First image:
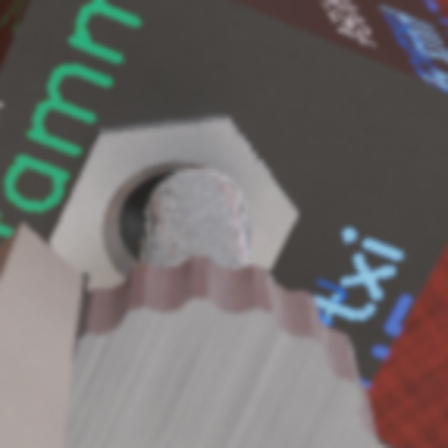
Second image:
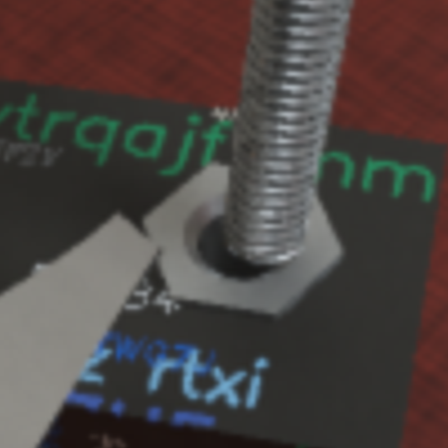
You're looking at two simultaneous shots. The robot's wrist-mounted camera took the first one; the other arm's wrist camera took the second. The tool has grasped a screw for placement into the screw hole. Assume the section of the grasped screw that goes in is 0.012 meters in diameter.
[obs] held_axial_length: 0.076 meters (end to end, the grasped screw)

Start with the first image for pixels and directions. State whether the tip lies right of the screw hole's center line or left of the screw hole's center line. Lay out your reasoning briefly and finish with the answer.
Tip at (197, 217), screw hole at (173, 229)
Gap along the axis ≈ 2.2 mm
Pushed straight in, it lands at (195, 209)
Its miss has a component of 25.7 px right
Scale that way ≈ 8.69 px/mm
Offset = 25.7 / 8.69 = 3.0 mm
Answer: right

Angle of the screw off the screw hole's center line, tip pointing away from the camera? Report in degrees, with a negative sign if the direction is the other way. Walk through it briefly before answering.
Tip at (197, 217)
50 mm back along its center line: (197, 362)
If it were straight, that would be at (250, 425)
The difference has a component of 70.2 px toward the camera
At about 9.6 px/mm, that's 70.2 / 9.6 = 7.3 mm
Its tail end leans asin(7.3 / 50) = 8° that way, so its tip points away from the camera
Answer: 8

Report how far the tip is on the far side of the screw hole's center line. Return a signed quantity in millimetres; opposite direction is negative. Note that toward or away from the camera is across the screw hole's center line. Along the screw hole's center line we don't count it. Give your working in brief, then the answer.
The first image: tip at (197, 217), screw hole at (173, 229)
The second image: tip at (262, 235), screw hole at (242, 235)
Let g be the gap along the axis, d the offset away from the first image's camera, and s the offset to the right in the first image
s ≈ 3.0 mm
In the first image it looks -0.8 mm out along the axis: 0.4 g + 0.92 d - 0.01 s = -0.8
In the second image it looks 0.0 mm out along the axis: 0.63 g - 0.34 d - 0.7 s = 0.0
Solving: g = 2.3 mm, d = -1.9 mm
Answer: -1.9

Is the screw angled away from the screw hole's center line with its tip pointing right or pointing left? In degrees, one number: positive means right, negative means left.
4

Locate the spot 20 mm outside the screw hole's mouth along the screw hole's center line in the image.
(190, 302)

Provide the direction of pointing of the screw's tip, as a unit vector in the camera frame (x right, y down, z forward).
[0.04, -0.33, 0.94]

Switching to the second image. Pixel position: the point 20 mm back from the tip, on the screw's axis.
(281, 125)

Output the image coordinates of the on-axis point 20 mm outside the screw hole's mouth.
(243, 138)

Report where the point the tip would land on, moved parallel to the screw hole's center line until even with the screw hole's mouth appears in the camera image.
(262, 245)

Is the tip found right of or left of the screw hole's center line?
right

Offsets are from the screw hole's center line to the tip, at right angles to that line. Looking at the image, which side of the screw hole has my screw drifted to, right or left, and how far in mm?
Right, 2.9 mm
